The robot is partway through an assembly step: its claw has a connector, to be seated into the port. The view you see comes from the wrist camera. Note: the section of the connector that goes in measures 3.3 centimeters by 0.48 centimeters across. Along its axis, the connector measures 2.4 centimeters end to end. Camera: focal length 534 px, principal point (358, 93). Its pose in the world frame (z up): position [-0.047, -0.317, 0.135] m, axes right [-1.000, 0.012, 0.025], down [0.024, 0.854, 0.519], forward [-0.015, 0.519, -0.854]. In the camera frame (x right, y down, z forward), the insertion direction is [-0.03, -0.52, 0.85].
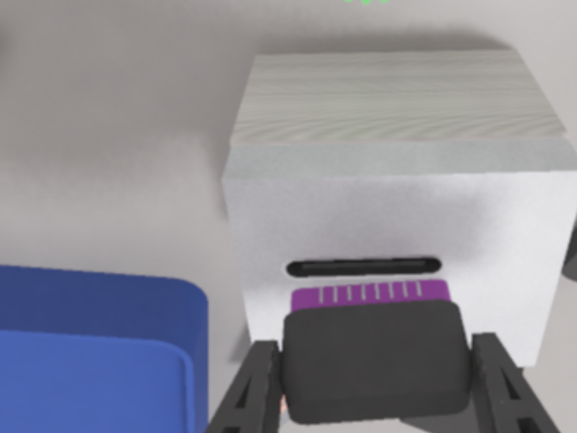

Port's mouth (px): (364, 267)
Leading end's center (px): (369, 289)
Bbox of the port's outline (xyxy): [285, 256, 441, 278]
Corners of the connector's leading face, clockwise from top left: (291, 287), (447, 277), (445, 291), (293, 302)
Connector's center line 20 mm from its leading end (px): (377, 385)
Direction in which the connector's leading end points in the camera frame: [-0.05, -0.54, 0.84]
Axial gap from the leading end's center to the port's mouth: 5 mm
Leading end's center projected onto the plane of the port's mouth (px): (368, 272)
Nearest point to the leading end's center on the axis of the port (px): (364, 284)

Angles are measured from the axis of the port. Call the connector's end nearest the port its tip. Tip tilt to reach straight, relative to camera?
2° away from the camera.

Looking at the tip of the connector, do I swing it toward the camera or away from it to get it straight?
Away

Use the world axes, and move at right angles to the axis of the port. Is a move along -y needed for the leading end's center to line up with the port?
Yes

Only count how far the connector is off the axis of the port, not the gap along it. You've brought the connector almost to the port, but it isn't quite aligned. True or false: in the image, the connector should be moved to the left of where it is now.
True

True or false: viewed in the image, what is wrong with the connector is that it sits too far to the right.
True

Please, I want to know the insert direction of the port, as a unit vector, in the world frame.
[0.00, 0.00, -1.00]

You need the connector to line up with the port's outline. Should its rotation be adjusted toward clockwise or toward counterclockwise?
It should be adjusted toward clockwise.

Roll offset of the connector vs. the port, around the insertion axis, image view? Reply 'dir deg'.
ccw 2

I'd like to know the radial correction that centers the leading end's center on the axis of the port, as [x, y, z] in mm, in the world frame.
[1.0, -1.6, 0.0]

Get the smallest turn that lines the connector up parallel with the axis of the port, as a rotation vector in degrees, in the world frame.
[2, 1, 0]

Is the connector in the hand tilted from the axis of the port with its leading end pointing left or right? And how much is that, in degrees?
Left, 1°
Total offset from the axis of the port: 2 mm
